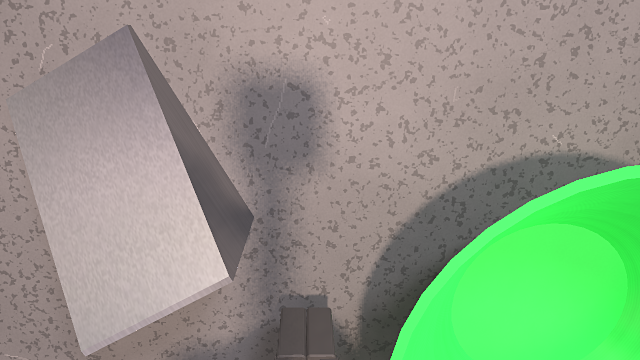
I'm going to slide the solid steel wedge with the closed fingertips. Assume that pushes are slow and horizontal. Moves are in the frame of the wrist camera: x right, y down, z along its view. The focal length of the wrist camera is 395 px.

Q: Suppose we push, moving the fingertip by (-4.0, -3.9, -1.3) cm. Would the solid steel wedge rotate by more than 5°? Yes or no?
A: No
